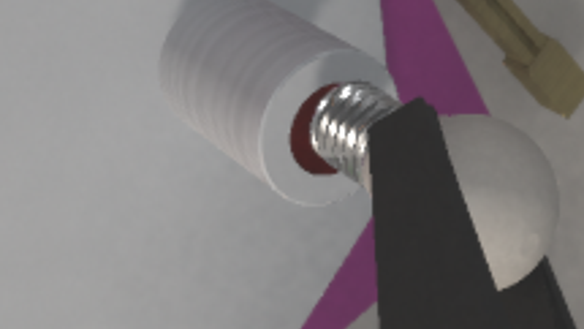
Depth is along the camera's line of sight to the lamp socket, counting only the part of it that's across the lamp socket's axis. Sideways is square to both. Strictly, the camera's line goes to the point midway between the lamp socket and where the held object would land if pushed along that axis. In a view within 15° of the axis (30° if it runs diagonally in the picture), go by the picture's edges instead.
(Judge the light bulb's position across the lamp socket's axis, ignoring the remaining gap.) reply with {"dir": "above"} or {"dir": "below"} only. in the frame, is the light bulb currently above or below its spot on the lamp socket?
{"dir": "above"}
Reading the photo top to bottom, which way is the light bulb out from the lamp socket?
Toward the top
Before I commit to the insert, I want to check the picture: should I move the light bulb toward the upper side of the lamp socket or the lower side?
Move it toward the lower side in the picture.
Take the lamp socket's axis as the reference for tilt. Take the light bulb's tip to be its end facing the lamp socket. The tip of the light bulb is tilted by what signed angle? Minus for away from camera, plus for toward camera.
+6°
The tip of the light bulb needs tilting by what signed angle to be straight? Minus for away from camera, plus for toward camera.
-6°
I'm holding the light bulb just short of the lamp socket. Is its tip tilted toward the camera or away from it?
Toward the camera.
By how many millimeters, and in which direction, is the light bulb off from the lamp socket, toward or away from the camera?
1.2 mm toward the camera
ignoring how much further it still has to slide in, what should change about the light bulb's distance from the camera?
make it farther
